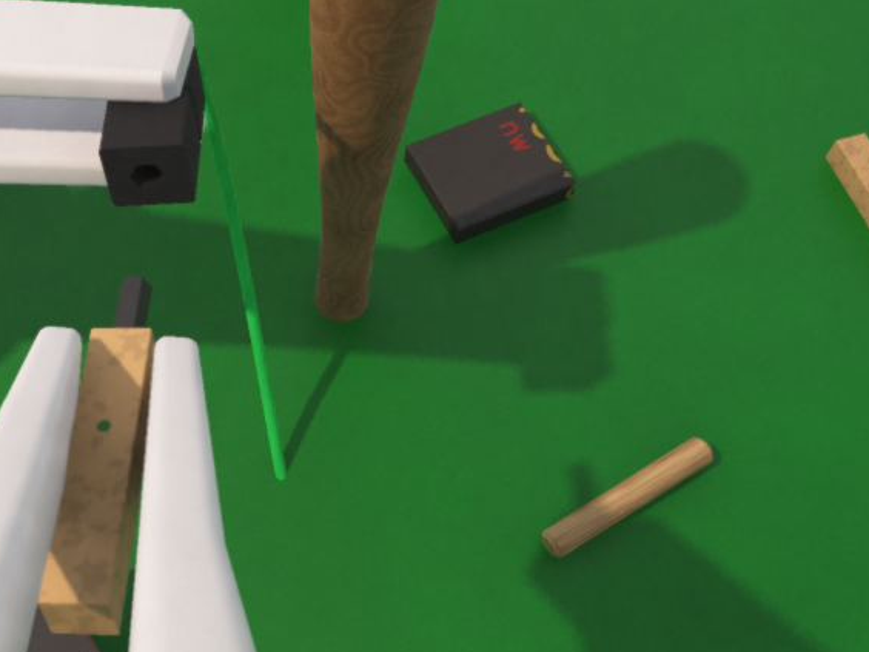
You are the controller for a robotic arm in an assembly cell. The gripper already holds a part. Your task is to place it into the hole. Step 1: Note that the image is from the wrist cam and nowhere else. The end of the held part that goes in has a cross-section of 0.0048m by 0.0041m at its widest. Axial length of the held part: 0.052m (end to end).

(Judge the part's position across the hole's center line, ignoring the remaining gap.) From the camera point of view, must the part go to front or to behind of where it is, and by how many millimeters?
To front, 3 mm
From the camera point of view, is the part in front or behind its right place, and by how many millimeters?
Behind, 3 mm
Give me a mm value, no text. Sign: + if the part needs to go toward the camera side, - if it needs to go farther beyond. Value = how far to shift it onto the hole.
3
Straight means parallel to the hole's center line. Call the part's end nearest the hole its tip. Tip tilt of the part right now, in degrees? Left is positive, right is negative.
-1.6°
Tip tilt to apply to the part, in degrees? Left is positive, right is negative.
+1.6°
